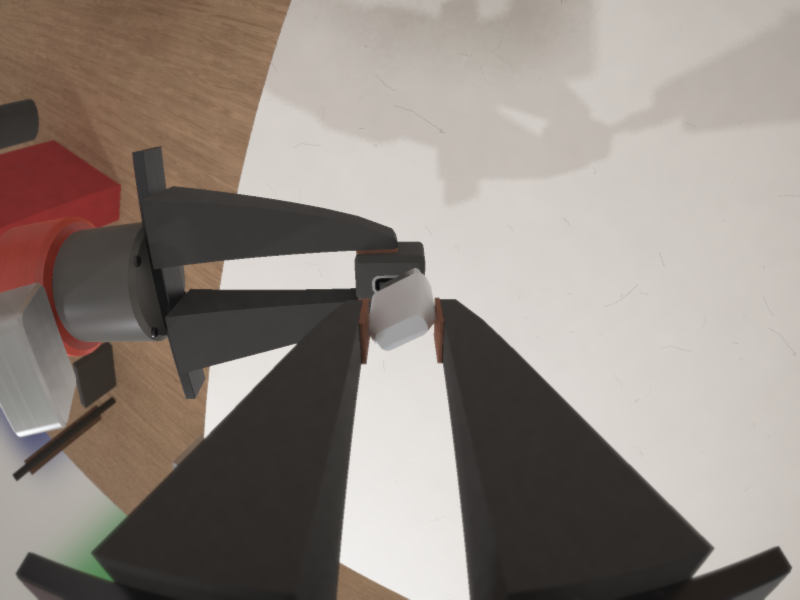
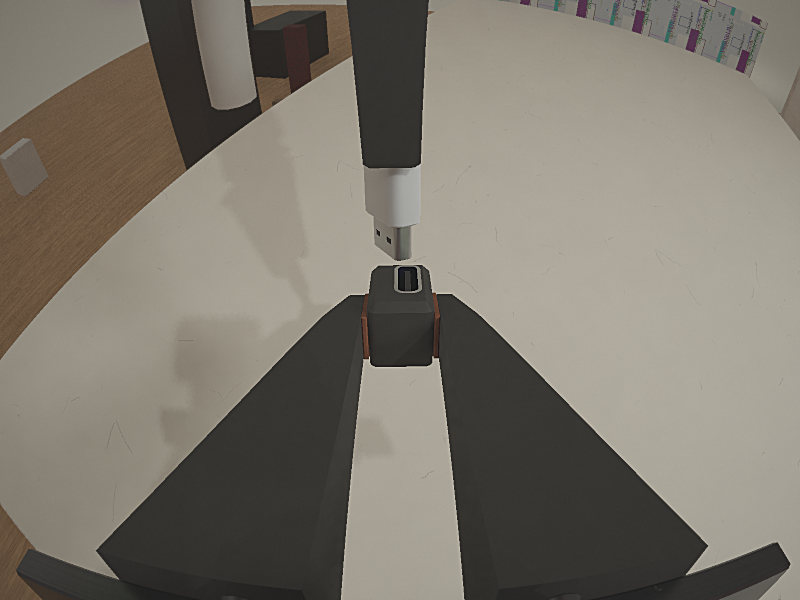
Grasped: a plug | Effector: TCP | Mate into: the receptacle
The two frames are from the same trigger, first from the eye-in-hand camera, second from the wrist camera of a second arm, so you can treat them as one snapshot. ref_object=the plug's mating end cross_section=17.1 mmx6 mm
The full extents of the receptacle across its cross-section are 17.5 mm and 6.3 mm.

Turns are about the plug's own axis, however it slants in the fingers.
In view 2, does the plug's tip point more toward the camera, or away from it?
Away
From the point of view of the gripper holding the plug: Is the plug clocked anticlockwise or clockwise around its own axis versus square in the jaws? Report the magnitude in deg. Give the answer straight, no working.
Anticlockwise, 27.5°
